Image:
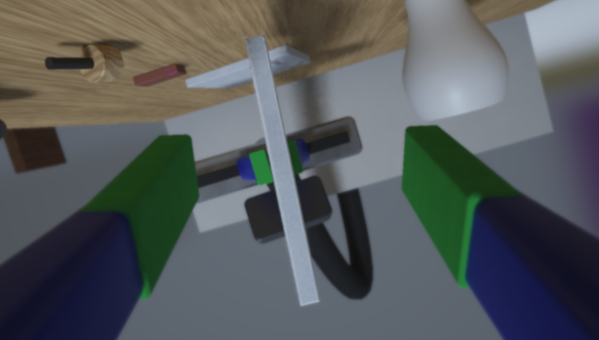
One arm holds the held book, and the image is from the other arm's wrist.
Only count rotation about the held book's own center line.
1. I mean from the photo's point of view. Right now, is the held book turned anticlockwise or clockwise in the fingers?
Clockwise
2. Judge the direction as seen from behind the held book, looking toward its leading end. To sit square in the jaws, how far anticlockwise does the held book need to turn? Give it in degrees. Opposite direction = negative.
-5
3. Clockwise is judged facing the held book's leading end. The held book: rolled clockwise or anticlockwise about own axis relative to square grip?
Clockwise
